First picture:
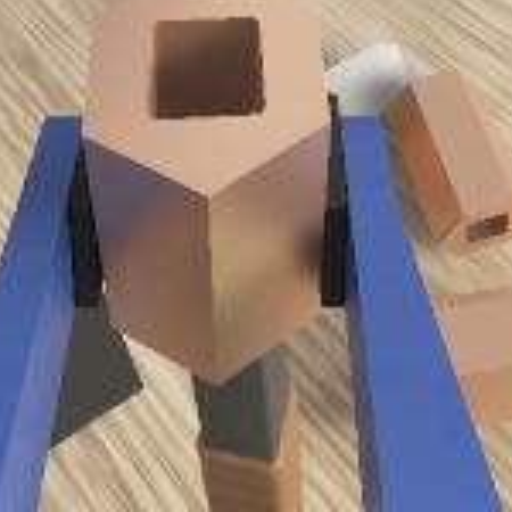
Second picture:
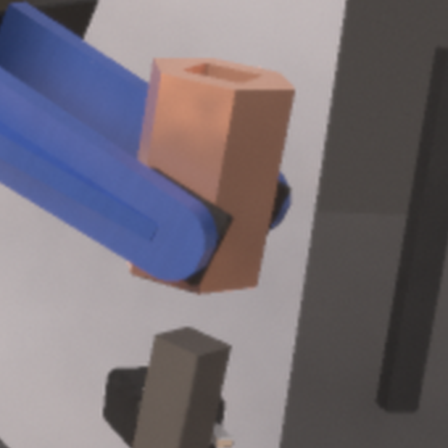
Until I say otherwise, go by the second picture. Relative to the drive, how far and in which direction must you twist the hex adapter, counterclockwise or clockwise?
Twist it 16° clockwise.
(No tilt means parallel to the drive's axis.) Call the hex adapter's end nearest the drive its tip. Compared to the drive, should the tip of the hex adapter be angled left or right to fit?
Left.
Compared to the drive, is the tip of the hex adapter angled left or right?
Right.
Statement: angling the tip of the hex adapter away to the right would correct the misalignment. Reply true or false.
false
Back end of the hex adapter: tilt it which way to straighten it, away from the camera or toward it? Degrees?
Away from the camera, 3°
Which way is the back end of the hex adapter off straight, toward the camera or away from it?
Toward the camera, by 3°.
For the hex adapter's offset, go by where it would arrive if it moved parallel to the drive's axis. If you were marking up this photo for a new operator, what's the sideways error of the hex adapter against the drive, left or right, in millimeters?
Left, 3.0 mm
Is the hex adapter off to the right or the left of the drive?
It's off to the left.
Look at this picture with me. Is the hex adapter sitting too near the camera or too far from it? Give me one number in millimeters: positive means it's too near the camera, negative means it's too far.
-2.1 mm
